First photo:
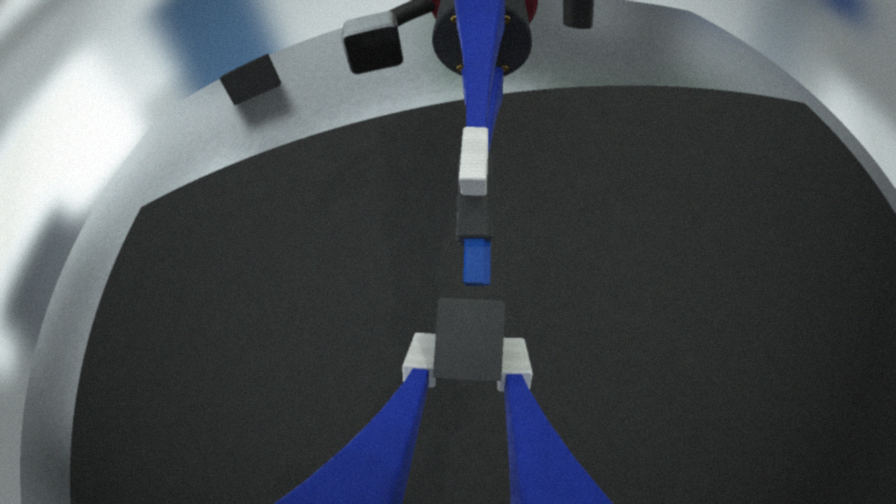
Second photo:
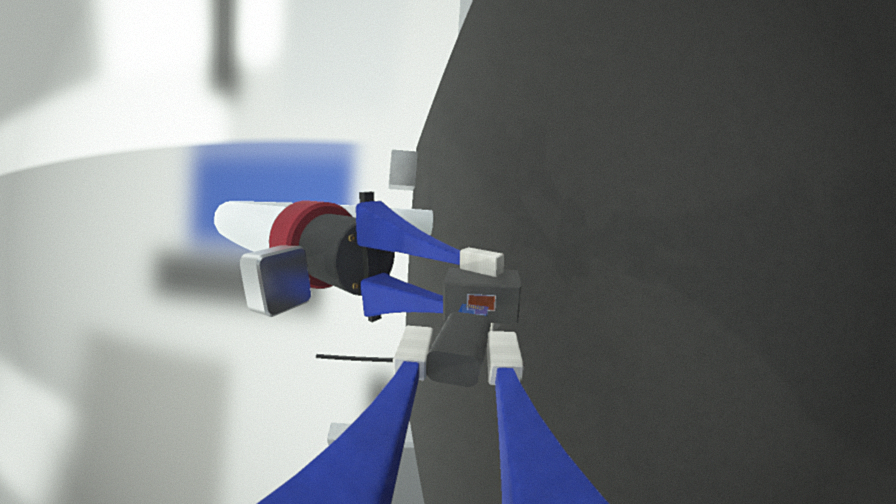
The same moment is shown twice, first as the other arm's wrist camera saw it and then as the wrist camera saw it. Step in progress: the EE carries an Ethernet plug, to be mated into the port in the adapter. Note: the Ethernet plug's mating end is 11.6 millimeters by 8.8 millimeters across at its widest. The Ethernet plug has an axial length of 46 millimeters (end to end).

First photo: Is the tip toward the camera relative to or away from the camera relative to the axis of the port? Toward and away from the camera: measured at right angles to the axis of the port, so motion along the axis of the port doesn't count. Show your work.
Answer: The first photo: tip at (473, 284), port at (468, 306)
The second photo: tip at (474, 311), port at (481, 302)
Let g be the gap along the axis, d the offset away from the first photo's camera, and s the offset to the right in the first photo
s ≈ 1.4 mm
In the first photo it looks 7.4 mm out along the axis: 0.99 g - 0.12 d = 7.4
In the second photo it looks -2.5 mm across the axis (right is positive): 1.0 d + 0.04 s = -2.5
Solving: g = 7.2 mm, d = -2.6 mm
=> toward

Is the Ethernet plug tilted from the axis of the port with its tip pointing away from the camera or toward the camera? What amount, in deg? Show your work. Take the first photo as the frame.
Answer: Tip at (473, 284)
30 mm back along its center line: (475, 201)
If it were straight, that would be at (477, 205)
The difference has a component of 3.5 px toward the camera
At about 1.16 px/mm, that's 3.5 / 1.16 = 3.0 mm
Its rear end leans asin(3.0 / 30) = 6° that way, so its tip points away from the camera
=> away, 6 degrees
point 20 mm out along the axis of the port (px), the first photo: (471, 251)
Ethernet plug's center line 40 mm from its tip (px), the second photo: (456, 359)
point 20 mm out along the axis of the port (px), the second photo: (479, 322)
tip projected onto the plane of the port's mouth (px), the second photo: (475, 305)
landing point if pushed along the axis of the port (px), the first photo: (472, 305)

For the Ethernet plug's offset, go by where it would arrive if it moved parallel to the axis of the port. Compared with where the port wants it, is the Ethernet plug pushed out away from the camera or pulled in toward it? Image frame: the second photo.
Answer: Pushed out

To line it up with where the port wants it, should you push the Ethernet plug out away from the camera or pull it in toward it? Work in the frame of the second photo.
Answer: Pull in
